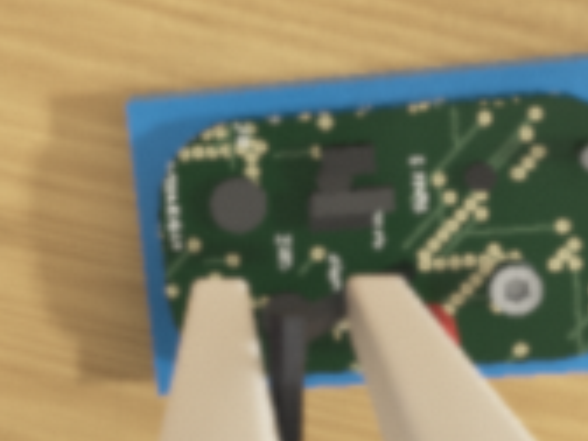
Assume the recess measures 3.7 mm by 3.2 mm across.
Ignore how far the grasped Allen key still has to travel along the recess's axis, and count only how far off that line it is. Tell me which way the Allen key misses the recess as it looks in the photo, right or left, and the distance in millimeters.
Left, 12.6 millimeters

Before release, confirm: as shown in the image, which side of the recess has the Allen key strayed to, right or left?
Left

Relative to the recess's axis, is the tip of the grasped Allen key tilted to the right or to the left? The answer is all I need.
Right

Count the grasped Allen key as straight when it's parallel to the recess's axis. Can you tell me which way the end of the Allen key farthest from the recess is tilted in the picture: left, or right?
Left

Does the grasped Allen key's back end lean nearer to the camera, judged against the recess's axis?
Yes

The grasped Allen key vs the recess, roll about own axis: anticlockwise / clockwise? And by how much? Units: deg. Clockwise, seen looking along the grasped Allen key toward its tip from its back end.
Unclear from this view: somewhere between 27 deg clockwise and 7 deg anticlockwise. A closer look or another angle would help.

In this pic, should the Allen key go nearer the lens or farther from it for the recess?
Farther

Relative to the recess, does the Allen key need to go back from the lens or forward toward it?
Back from the lens, 8.3 mm.

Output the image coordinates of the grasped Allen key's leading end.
(405, 271)

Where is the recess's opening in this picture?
(516, 290)

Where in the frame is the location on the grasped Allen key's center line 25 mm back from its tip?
(378, 285)

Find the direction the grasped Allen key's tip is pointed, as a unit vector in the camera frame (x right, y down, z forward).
[0.35, -0.01, 0.94]

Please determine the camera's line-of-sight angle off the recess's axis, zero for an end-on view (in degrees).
17 deg

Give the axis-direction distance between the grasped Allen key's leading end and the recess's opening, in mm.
6.3 mm

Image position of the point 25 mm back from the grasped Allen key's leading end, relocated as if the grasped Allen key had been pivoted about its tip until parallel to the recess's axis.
(416, 327)

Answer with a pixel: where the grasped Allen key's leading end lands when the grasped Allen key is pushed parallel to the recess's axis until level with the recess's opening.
(403, 258)

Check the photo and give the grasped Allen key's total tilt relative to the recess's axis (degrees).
15 deg
